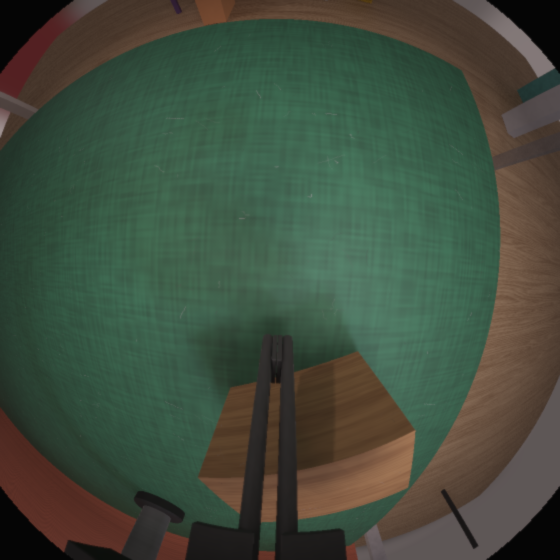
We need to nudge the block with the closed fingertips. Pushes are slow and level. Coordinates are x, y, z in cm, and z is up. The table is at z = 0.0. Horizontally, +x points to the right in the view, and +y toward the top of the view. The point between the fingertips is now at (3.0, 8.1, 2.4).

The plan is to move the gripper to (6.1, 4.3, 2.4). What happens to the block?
It slides, and turns clockwise by about 25° (seen from above).
